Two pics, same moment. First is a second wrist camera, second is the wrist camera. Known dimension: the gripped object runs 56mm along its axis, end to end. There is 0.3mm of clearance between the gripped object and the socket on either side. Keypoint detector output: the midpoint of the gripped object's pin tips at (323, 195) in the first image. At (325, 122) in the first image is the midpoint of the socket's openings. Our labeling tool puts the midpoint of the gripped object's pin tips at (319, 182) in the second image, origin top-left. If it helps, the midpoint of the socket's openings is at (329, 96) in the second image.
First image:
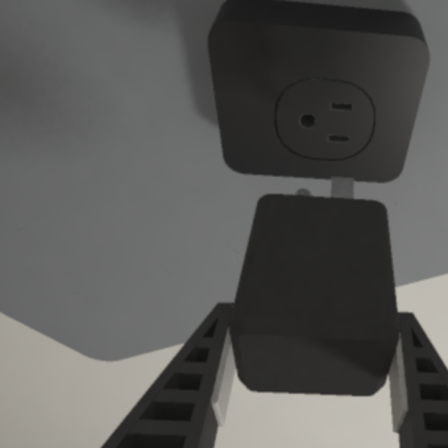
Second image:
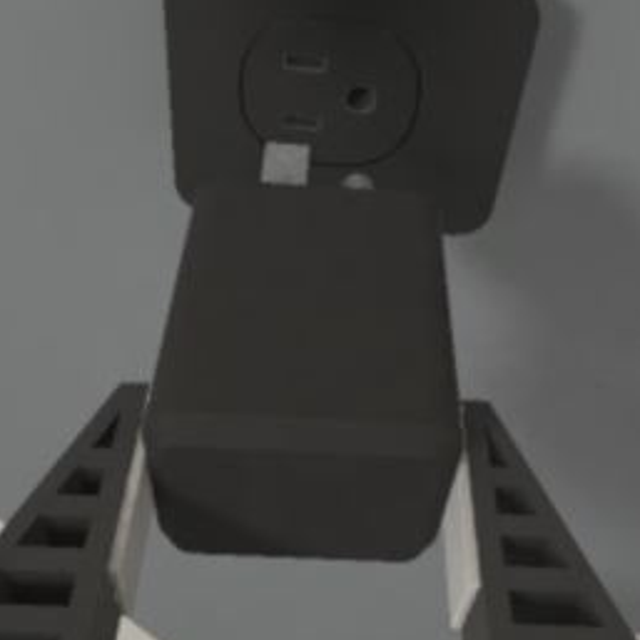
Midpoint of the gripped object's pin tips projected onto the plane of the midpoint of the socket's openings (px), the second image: (330, 80)
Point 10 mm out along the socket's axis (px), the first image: (324, 140)
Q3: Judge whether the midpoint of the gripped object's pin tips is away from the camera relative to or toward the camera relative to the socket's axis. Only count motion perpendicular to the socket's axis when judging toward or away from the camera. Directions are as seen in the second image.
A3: Toward
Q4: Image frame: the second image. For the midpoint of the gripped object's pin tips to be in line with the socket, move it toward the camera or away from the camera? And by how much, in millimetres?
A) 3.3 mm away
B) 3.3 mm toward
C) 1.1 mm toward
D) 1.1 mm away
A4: A
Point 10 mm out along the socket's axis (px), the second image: (326, 123)
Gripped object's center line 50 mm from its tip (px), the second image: (302, 461)
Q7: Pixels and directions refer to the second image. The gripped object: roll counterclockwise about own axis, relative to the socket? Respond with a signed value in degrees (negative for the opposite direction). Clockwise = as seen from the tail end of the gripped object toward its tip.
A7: 1
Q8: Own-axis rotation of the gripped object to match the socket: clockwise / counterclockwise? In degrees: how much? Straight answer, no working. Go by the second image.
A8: Clockwise, 1°
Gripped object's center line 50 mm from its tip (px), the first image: (314, 342)
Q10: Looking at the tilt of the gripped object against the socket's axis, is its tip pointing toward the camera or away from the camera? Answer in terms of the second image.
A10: Toward
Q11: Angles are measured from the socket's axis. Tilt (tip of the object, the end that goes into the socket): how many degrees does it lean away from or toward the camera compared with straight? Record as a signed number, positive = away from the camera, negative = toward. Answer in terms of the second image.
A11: -4°
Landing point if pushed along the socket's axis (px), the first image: (325, 130)
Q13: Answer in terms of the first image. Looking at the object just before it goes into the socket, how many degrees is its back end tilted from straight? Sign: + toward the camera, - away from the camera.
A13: +4°
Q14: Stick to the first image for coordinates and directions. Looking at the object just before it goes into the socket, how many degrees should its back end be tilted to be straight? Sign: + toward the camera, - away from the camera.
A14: -4°
